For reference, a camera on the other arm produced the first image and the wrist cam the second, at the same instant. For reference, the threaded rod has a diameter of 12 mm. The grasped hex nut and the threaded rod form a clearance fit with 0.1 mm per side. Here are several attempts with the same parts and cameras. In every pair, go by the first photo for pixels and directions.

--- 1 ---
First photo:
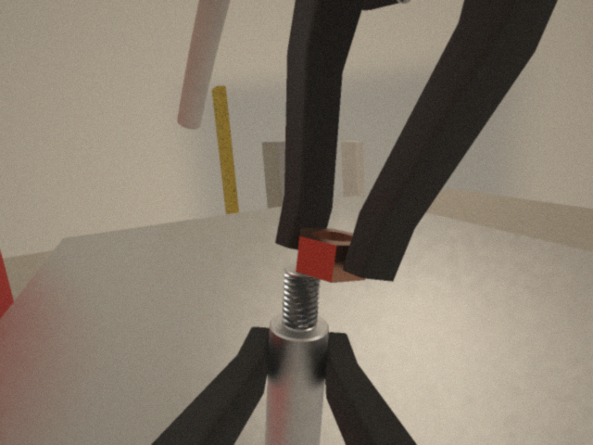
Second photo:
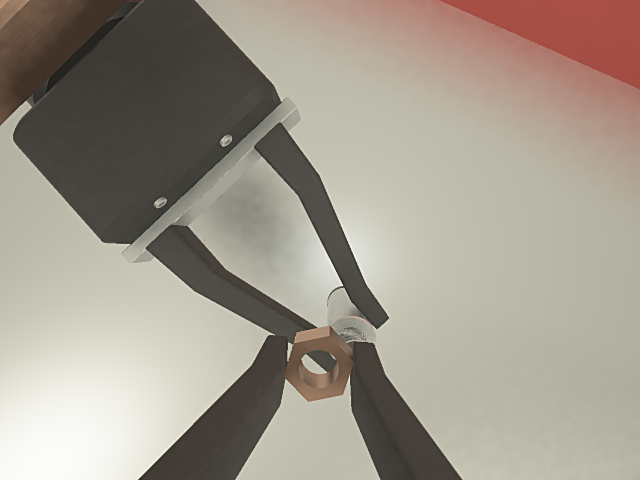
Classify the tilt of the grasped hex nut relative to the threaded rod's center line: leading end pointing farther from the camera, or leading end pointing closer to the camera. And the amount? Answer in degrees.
closer, 3.1 deg

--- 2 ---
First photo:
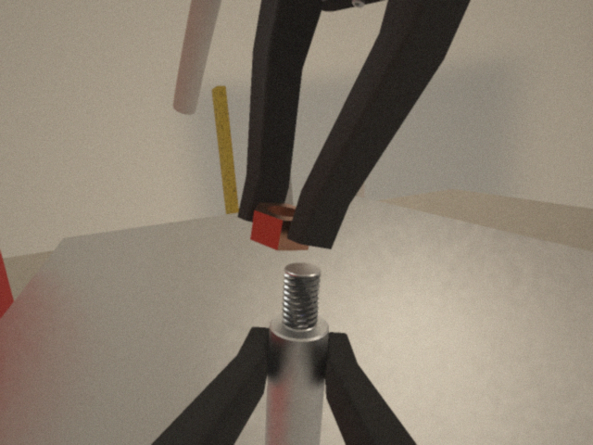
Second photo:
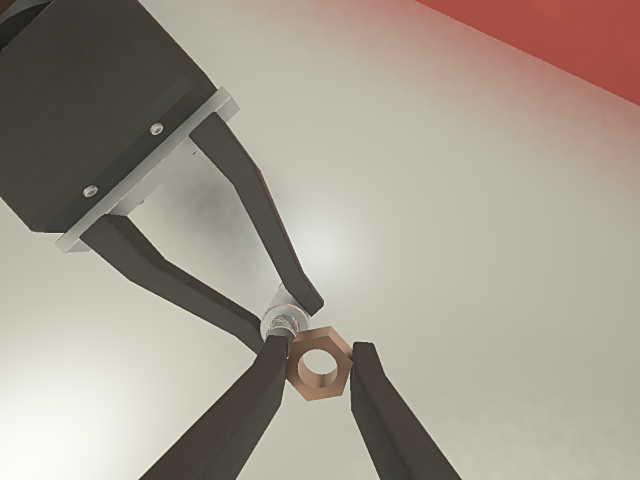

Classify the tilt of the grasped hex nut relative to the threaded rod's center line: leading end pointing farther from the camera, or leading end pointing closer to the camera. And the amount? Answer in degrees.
farther, 2.9 deg
